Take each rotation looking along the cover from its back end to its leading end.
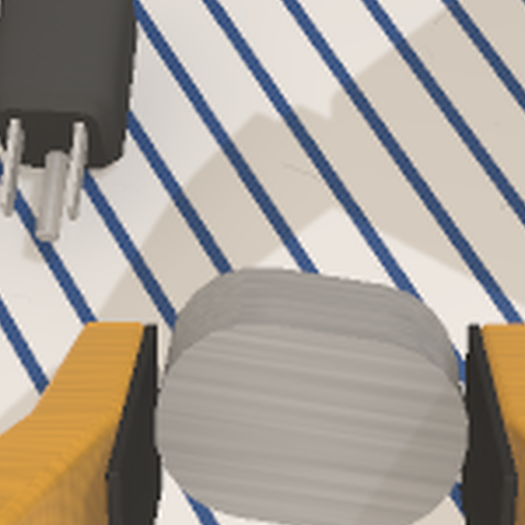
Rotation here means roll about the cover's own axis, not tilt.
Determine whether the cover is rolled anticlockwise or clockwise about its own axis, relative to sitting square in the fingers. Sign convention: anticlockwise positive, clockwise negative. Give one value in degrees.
-10
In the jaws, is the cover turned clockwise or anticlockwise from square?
clockwise
